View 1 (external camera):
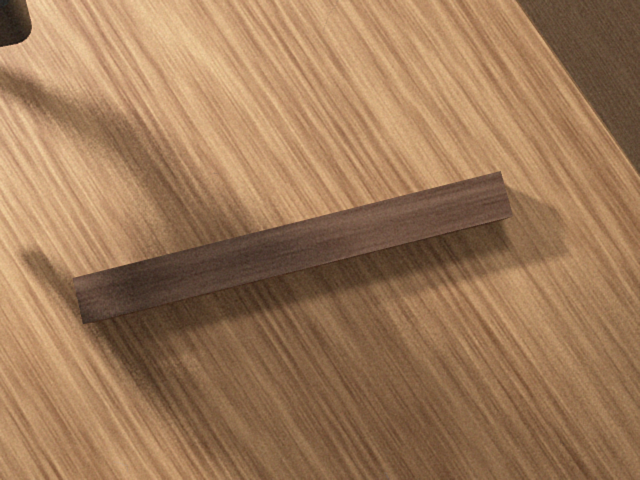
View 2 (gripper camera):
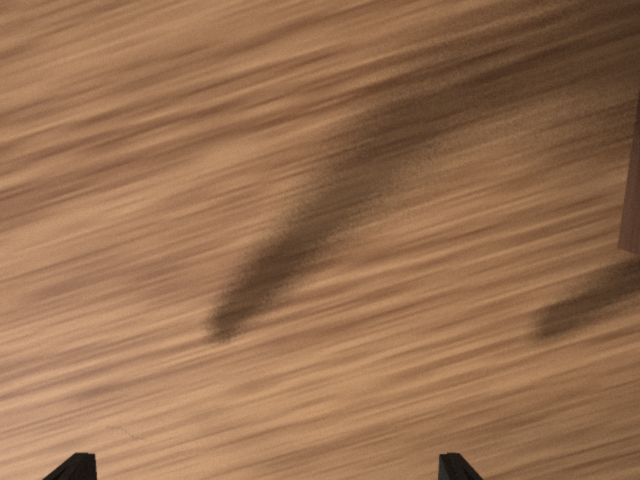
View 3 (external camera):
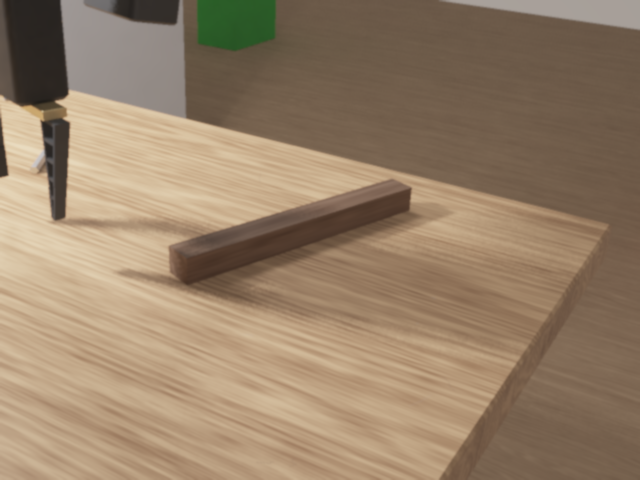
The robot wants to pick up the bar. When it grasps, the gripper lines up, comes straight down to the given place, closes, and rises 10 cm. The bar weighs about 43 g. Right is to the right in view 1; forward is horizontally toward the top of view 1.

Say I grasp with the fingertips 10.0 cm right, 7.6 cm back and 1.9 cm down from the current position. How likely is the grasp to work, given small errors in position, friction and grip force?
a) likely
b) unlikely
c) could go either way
a
